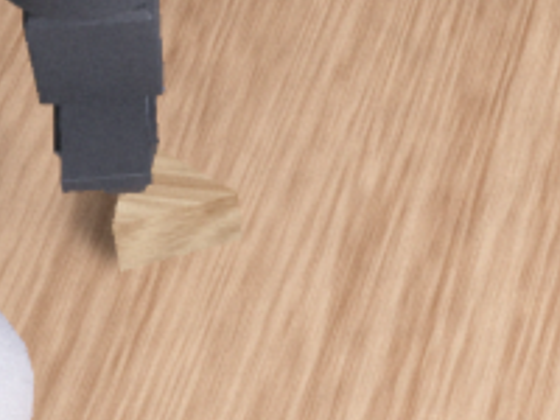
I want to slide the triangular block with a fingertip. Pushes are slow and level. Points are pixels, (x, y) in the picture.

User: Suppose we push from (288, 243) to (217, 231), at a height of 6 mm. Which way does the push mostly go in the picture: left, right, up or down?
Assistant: left

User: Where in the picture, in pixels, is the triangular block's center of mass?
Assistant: (164, 207)

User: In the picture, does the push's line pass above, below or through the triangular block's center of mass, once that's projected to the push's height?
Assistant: Through it

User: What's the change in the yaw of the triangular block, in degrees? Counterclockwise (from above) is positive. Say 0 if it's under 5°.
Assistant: 0
